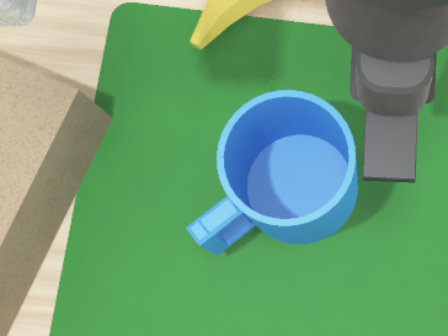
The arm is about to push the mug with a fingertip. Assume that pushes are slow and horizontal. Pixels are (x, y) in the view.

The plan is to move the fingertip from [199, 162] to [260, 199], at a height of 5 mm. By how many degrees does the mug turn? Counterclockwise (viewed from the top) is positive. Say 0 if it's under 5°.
14
